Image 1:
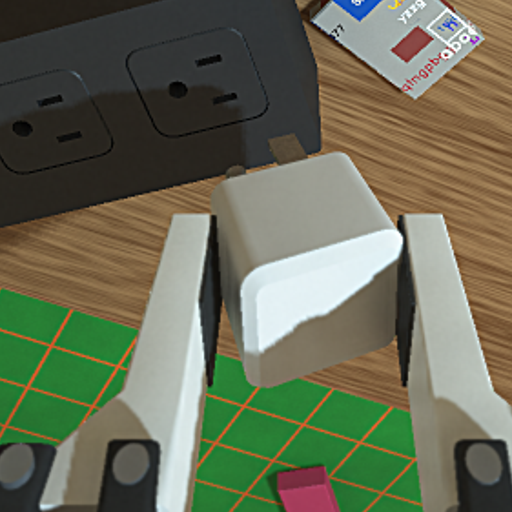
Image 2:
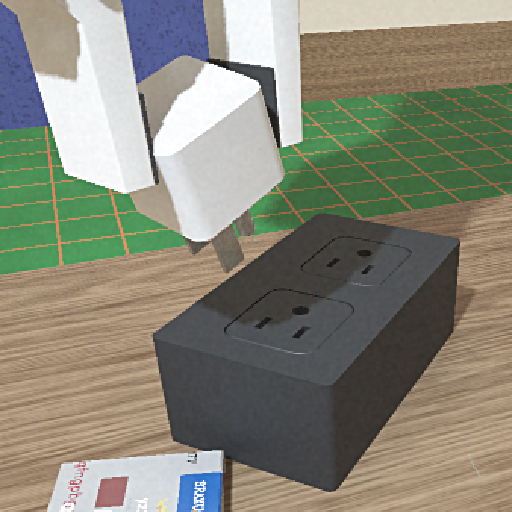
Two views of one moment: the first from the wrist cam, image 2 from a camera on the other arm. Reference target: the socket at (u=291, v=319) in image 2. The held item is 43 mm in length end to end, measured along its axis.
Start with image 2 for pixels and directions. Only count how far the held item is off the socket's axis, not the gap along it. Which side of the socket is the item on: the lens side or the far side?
the lens side

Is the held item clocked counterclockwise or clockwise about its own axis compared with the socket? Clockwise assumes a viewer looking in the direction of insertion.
Clockwise

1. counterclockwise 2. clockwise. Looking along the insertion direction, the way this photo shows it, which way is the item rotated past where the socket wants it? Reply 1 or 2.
2

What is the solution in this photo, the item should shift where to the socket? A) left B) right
B

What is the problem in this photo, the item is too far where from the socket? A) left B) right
A

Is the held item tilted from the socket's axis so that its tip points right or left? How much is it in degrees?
11° right

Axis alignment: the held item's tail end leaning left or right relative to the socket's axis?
Left

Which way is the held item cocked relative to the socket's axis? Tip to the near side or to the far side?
Far side
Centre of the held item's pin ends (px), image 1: (259, 166)
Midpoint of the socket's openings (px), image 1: (198, 84)
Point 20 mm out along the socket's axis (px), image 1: (187, 135)
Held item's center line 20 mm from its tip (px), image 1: (287, 226)
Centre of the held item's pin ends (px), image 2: (232, 245)
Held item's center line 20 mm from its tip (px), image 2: (207, 182)
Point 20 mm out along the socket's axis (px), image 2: (286, 257)
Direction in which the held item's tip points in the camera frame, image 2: [0.14, 0.59, 0.79]
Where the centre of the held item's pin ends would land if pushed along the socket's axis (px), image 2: (242, 341)
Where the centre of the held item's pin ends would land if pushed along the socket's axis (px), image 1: (264, 88)

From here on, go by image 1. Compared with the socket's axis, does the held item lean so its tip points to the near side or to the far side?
Far side

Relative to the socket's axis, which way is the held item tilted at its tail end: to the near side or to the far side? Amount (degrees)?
8° to the near side
